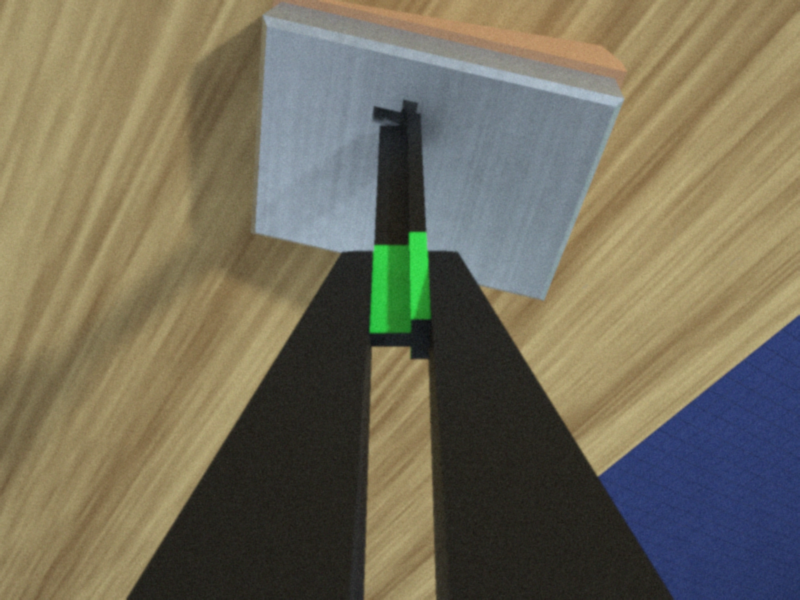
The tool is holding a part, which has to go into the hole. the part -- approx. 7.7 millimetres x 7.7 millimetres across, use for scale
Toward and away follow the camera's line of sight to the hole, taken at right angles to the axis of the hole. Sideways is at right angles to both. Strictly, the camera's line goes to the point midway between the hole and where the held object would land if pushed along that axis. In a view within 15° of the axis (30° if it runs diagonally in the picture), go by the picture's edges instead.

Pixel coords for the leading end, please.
[399, 132]

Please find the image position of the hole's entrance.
[393, 118]

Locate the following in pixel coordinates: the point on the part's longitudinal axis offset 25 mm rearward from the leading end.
[399, 209]

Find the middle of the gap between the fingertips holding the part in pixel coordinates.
[399, 264]

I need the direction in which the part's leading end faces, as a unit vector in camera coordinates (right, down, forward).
[0.00, -0.69, 0.72]

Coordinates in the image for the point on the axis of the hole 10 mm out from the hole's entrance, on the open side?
[385, 137]

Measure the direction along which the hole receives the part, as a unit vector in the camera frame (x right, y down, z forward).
[0.13, -0.57, 0.81]

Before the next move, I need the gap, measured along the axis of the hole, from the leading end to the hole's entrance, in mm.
1

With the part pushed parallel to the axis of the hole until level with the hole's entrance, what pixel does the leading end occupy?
[400, 129]

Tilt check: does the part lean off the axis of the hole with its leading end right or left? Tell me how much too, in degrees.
10.2 degrees left

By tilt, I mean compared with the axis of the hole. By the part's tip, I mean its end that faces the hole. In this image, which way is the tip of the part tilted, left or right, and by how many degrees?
Left, 10.2 degrees

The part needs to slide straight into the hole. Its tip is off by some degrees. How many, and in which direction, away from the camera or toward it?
5.2 degrees, toward the camera.

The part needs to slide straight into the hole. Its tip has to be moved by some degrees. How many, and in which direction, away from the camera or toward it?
5.2 degrees, away from the camera.

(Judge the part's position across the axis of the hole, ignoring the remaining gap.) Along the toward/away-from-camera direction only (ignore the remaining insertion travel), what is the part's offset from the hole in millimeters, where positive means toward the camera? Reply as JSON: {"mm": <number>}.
{"mm": -1}

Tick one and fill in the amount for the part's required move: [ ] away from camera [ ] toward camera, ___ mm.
Toward camera, 1 mm

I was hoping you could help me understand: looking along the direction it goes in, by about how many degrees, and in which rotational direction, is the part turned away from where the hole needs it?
10.0° counterclockwise

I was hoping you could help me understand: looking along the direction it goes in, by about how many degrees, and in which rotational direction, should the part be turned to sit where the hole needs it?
10.0° clockwise
